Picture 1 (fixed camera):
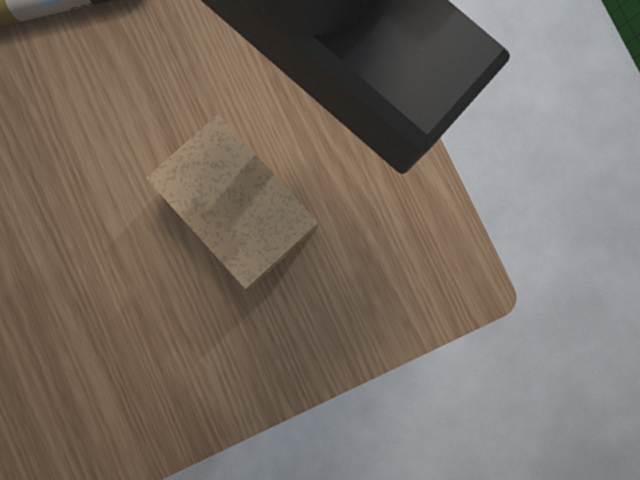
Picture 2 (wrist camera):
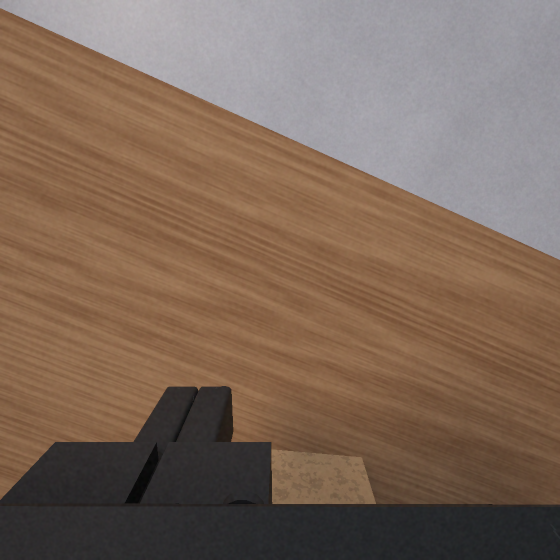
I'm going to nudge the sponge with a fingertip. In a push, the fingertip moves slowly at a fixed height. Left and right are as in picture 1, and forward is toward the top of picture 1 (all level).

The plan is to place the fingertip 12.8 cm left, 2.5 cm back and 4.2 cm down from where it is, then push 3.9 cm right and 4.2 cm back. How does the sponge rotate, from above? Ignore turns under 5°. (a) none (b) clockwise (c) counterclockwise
c
